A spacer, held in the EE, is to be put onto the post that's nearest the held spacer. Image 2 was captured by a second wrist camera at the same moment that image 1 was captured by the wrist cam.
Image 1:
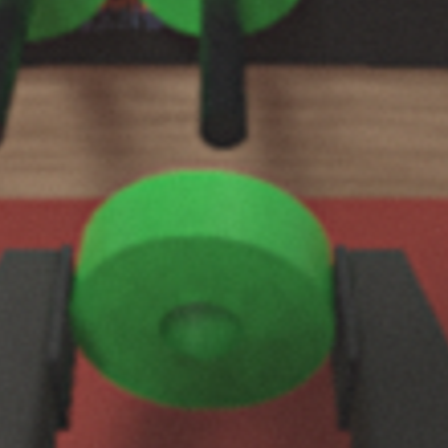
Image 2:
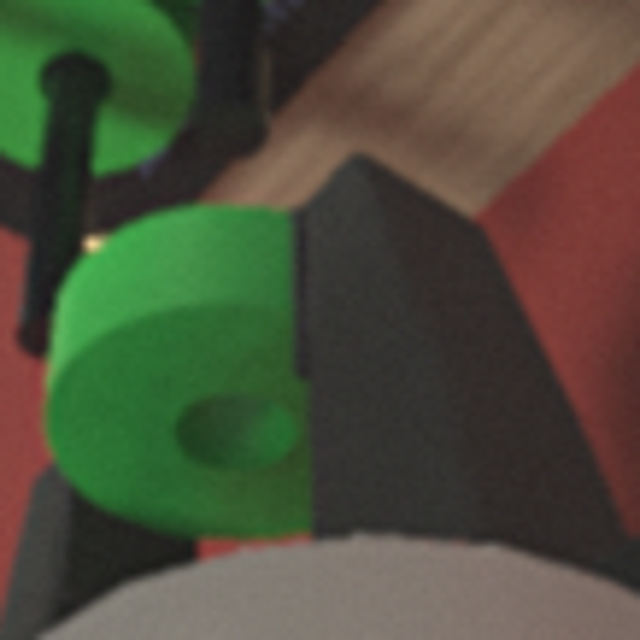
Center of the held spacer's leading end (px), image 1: (206, 263)
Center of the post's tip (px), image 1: (223, 131)
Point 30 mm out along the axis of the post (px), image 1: (227, 317)
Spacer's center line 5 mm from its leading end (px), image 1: (203, 298)
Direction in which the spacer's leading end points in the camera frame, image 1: [0.06, -0.73, 0.68]
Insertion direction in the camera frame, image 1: [0.00, -0.73, 0.69]
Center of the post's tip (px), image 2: (232, 133)
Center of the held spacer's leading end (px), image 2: (236, 333)
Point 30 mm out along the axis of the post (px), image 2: (237, 399)
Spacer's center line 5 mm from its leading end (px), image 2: (235, 384)
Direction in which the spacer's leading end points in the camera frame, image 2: [0.02, -0.75, 0.66]
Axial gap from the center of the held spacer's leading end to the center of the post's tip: 20.8 mm
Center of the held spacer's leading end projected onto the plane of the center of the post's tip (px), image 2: (233, 159)
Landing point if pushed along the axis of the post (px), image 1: (206, 141)
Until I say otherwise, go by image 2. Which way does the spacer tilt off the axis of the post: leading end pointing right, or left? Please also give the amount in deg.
Right, 2°
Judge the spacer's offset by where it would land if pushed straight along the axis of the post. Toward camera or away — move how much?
2.7 mm toward the camera.
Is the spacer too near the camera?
No
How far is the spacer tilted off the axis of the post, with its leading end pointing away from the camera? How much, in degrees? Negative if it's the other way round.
-3
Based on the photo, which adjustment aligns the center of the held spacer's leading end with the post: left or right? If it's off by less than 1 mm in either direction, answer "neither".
neither
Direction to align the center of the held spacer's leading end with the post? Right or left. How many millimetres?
0.0 mm
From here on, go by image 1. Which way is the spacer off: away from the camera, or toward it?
away
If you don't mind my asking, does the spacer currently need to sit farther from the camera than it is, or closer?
closer
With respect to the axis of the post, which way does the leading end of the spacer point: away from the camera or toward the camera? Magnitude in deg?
0°
